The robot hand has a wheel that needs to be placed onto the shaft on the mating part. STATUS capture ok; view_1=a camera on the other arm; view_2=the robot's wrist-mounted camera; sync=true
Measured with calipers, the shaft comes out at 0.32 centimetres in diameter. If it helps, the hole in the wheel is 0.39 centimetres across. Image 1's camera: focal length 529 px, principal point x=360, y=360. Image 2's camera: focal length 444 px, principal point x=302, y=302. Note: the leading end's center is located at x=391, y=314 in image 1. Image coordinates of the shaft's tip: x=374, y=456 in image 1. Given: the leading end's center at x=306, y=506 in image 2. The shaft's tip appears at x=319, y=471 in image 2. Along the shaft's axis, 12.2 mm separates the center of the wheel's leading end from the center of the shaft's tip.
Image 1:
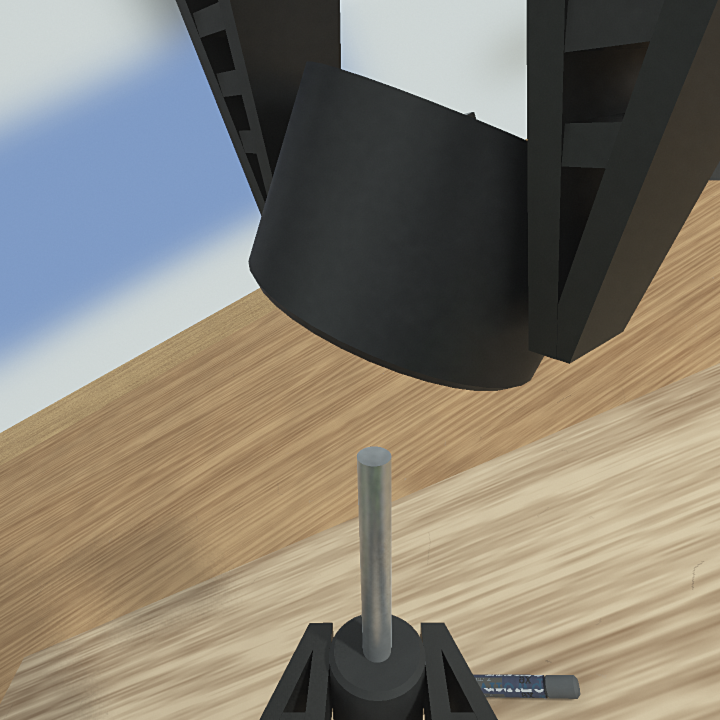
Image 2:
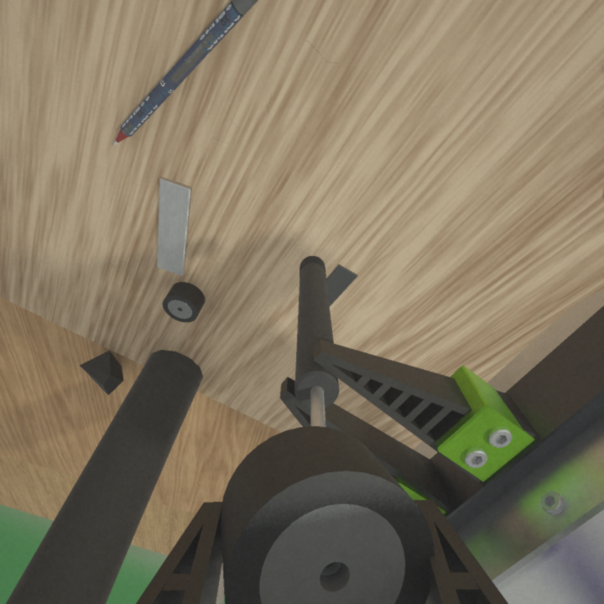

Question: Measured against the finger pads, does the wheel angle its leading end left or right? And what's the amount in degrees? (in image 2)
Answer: 13° left
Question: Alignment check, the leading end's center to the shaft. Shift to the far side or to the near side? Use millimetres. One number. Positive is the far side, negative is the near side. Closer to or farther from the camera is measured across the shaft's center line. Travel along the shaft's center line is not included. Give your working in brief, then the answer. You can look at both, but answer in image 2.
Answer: Image 2: leading end at x=306, y=506, shaft at x=319, y=471
Image 1: leading end at x=391, y=314, shaft at x=374, y=456
Let g be the gap along the axis, d the offset away from image 2's camera, and s the offset to the right in image 2
s ≈ -2.5 mm
In image 2 it looks 5.3 mm out along the axis: 0.69 g + 0.72 d + 0.01 s = 5.3
In image 1 it looks 12.7 mm out along the axis: 0.82 g - 0.36 d - 0.44 s = 12.7
Solving: g = 12.2 mm, d = -4.3 mm
Final answer: 4.3
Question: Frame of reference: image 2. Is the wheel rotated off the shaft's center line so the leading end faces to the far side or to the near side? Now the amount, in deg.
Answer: 18° to the far side
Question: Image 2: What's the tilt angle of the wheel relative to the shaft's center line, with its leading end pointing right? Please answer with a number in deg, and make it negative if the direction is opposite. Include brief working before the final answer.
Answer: Leading end at x=306, y=506
10 mm back along its center line: x=321, y=545
If it were straight, that would be at x=305, y=565
The difference has a component of 16.4 px right
At about 7.25 px/mm, that's 16.4 / 7.25 = 2.3 mm
Its rear end leans asin(2.3 / 10) = 13° that way, so its leading end points left
Final answer: -13
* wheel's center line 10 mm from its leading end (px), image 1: x=435, y=208
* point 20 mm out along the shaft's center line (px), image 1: x=370, y=239
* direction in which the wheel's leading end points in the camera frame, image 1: [-0.35, 0.86, 0.38]
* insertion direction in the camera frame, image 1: [0.02, 0.91, 0.41]
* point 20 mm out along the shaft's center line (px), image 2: x=323, y=571
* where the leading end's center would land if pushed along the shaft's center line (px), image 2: x=306, y=453
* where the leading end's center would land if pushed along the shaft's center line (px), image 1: x=391, y=429
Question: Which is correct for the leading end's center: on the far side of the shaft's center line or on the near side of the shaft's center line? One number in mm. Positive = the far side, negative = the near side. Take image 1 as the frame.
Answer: 4.7
